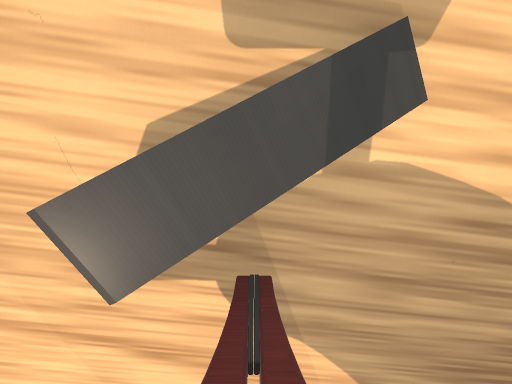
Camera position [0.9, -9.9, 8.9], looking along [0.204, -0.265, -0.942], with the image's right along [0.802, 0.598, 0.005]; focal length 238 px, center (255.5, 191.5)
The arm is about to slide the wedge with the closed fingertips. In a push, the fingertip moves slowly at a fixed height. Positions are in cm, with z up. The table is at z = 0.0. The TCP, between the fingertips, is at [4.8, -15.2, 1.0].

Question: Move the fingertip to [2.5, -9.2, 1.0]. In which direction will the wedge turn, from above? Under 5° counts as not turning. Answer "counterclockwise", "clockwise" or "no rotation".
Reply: counterclockwise

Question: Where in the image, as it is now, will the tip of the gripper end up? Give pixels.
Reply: [308, 121]

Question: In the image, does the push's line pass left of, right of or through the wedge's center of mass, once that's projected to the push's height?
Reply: Right of it
